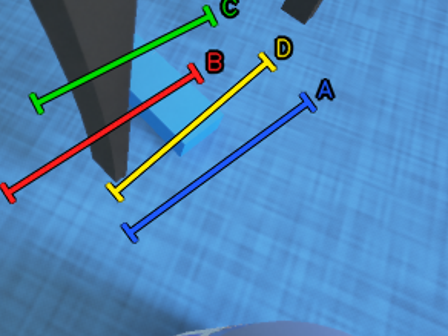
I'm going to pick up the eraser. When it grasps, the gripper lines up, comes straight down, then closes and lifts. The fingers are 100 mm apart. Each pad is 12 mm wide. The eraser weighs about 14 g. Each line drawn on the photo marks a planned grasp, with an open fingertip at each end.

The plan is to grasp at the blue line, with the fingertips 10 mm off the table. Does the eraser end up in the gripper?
No
